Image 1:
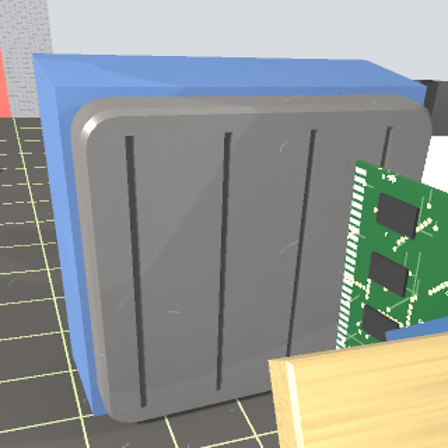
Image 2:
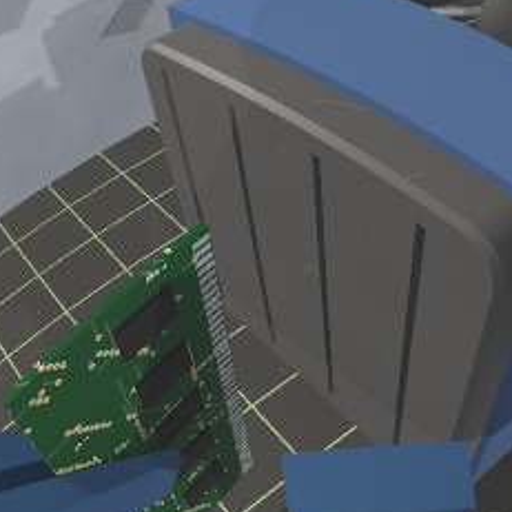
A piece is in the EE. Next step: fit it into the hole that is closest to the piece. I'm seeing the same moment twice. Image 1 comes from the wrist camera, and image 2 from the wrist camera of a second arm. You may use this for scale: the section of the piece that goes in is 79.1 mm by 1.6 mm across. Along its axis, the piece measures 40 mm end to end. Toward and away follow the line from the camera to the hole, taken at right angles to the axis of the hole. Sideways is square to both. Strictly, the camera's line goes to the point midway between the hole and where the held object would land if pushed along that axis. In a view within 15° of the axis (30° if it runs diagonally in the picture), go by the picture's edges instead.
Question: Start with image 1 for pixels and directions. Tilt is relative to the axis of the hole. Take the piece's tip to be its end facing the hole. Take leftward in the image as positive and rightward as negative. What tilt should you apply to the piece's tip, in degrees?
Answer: -10°
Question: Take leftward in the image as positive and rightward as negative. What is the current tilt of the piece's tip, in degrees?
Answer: 10°
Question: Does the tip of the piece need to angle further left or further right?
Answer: Further right
